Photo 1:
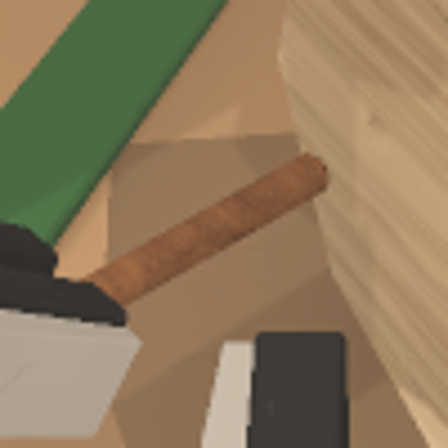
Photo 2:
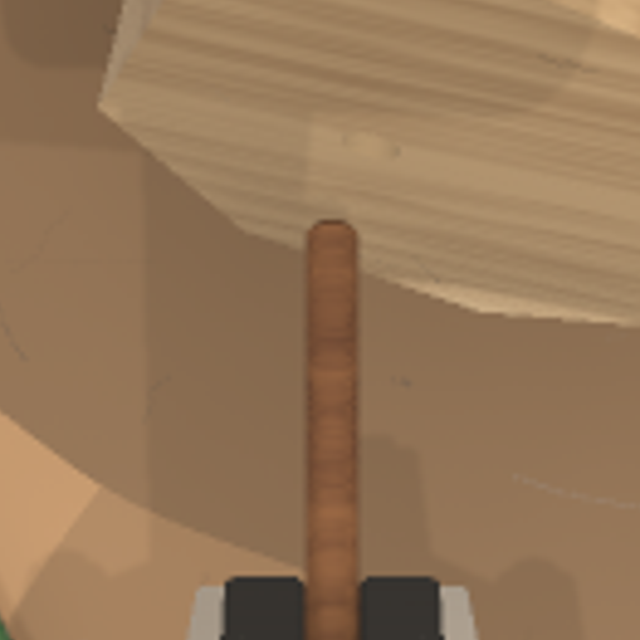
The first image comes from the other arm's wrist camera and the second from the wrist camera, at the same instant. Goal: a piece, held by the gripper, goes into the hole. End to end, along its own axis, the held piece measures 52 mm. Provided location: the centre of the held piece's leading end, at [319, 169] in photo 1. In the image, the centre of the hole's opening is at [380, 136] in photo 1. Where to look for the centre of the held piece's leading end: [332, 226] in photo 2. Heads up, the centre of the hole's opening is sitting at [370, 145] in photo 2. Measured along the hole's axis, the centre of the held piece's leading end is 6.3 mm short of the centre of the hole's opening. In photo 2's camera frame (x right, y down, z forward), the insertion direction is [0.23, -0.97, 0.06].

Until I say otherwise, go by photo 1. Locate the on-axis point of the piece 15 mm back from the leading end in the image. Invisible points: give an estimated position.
[206, 234]
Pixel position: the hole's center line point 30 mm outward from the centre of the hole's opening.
[112, 233]
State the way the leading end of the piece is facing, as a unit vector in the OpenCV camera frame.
[0.73, -0.50, 0.46]
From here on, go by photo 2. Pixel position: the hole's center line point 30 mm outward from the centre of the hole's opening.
[287, 497]
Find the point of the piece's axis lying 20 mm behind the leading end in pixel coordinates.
[332, 461]
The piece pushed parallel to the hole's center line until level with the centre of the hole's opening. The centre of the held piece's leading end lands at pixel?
[349, 154]
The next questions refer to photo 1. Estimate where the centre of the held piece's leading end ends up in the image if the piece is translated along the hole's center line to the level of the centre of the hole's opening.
[372, 150]
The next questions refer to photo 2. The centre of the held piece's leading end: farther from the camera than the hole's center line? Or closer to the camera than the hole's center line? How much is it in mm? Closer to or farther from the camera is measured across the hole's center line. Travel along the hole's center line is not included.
3.1 mm farther
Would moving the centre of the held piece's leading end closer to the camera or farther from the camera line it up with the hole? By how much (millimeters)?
3.1 mm closer
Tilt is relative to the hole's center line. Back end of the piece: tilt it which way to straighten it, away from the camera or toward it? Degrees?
Away from the camera, 2°
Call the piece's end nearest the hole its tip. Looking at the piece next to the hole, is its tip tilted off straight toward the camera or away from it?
Its tip is tilted off away from the camera.
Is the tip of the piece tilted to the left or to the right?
The tip is tilted to the left.
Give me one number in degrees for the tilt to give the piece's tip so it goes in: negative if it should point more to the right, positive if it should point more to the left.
-13°
